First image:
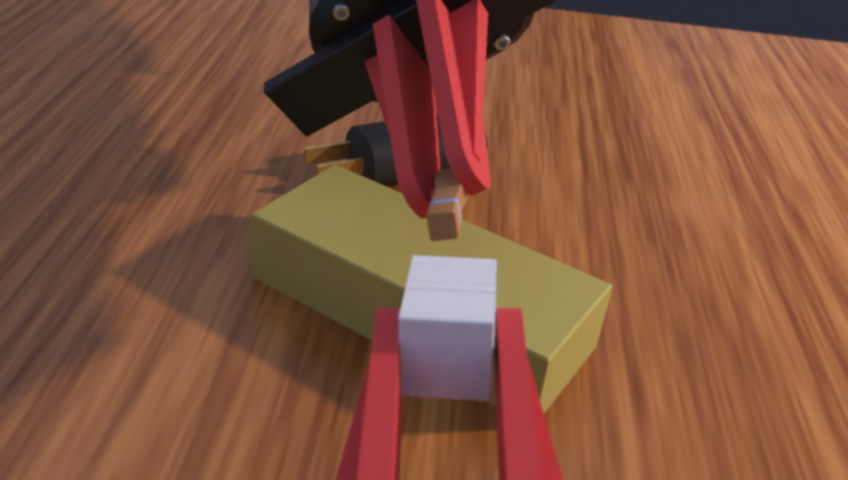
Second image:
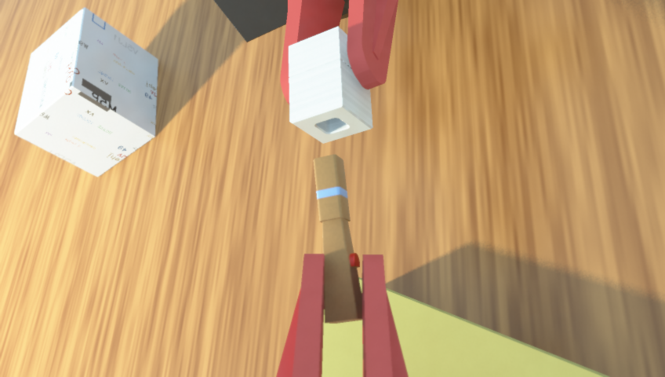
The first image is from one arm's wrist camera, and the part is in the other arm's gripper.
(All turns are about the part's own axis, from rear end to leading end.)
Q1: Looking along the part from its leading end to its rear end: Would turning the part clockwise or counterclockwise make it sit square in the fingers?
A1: counterclockwise
